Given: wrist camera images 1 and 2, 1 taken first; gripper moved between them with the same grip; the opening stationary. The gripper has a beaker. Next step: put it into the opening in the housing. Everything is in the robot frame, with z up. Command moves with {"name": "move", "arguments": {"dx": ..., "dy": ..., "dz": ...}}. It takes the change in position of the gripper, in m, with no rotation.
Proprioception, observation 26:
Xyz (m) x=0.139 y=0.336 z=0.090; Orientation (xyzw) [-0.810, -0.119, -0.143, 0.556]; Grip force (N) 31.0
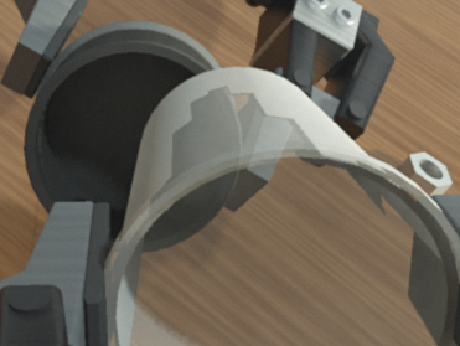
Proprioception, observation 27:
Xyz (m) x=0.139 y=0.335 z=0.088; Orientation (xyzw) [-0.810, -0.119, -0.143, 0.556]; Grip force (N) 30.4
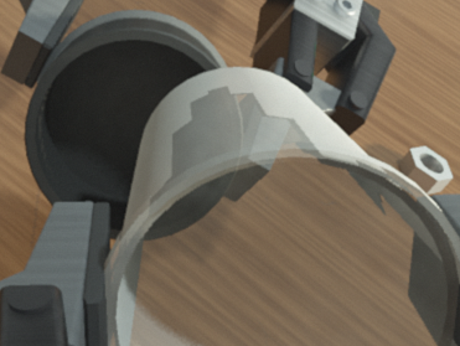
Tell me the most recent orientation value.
[-0.810, -0.119, -0.143, 0.556]

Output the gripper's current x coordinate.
0.139 m

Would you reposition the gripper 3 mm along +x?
{"name": "move", "arguments": {"dx": 0.003, "dy": 0.000, "dz": 0.000}}

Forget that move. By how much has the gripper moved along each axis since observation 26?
x=0.000 y=-0.001 z=-0.002
